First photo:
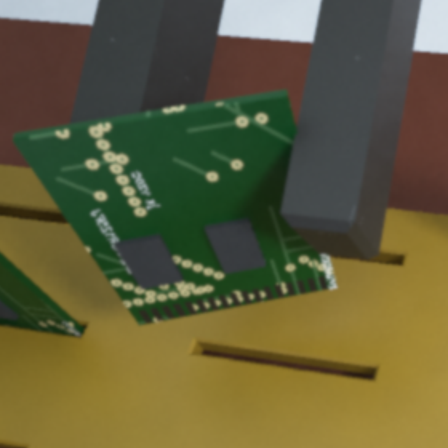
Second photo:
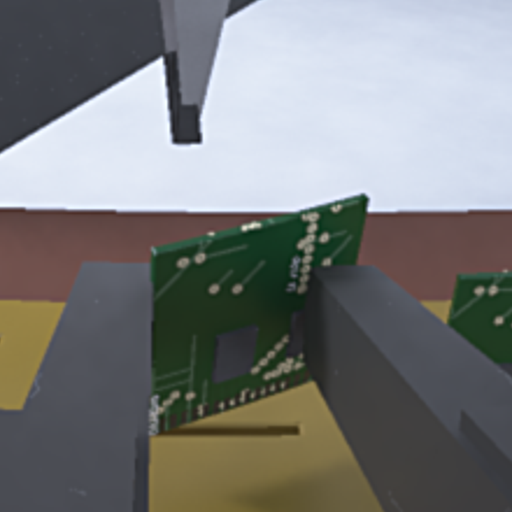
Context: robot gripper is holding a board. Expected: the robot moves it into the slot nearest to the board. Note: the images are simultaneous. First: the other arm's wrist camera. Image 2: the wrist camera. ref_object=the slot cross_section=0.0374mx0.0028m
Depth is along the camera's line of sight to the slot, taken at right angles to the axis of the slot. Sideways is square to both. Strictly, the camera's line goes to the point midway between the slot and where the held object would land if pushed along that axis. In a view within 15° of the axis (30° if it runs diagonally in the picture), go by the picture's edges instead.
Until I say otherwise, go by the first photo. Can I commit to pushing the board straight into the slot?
No. Swing the board's tail end 5.1° to the left and 6.1° toward the viewer, pivoting on its leading end. Roll it 23.5° clockwise, as seen from its tail end. Move the board 1.4 mm to the right and 8.1 mm toward the viewer. Then guide it straight in.
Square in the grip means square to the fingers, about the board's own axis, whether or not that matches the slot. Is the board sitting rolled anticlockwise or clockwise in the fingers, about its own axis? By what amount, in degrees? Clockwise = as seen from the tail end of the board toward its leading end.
23.5° anticlockwise
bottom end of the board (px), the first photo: (239, 303)
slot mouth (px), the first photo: (282, 359)
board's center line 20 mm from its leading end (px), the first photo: (202, 223)
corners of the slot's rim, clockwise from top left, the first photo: (195, 339), (376, 366), (373, 379), (190, 352)
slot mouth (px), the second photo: (201, 429)
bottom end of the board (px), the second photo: (243, 402)
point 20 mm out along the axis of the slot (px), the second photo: (207, 346)
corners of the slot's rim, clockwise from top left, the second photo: (102, 423), (299, 423), (301, 433), (101, 432)
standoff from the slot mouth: 11.1 mm
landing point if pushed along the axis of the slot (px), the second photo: (238, 447)
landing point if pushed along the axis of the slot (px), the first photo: (257, 333)
